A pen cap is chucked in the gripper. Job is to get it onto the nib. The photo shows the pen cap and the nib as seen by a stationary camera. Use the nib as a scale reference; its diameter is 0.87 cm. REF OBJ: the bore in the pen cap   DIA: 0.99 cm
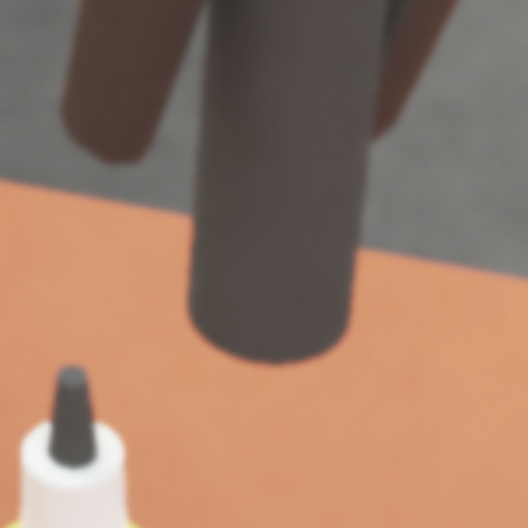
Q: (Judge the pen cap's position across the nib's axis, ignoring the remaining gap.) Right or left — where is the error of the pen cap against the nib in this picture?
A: Right

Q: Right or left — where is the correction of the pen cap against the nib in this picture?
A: Left

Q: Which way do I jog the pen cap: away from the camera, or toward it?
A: away

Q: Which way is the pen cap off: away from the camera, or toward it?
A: toward

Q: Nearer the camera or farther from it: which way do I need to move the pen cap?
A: Farther from it.

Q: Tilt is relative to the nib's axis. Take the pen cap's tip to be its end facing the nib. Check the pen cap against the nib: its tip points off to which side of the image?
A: Left
